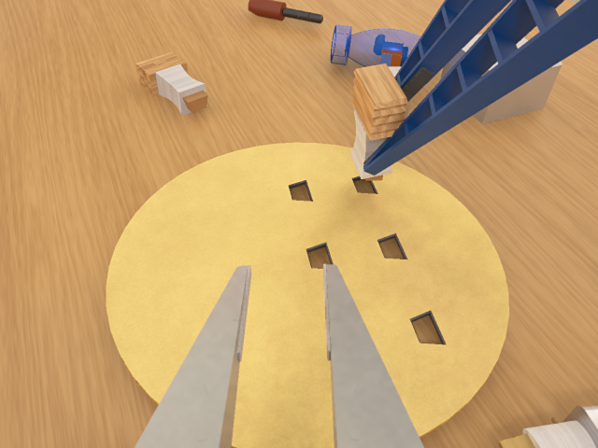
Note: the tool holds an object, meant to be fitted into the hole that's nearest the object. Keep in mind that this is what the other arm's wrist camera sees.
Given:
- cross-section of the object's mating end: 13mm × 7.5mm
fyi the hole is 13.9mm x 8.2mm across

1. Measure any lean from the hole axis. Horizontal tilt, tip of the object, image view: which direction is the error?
Right
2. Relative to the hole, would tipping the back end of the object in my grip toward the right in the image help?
Yes
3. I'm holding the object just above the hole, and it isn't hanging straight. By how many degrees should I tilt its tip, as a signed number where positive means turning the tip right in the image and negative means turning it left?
-2°
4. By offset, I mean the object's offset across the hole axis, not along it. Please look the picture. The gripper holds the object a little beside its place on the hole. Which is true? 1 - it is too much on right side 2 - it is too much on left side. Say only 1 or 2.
1
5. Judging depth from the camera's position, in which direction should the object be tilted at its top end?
Away from the camera's position
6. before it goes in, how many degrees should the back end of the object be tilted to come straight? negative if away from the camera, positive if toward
-7°
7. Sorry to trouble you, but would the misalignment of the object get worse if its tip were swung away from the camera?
Yes
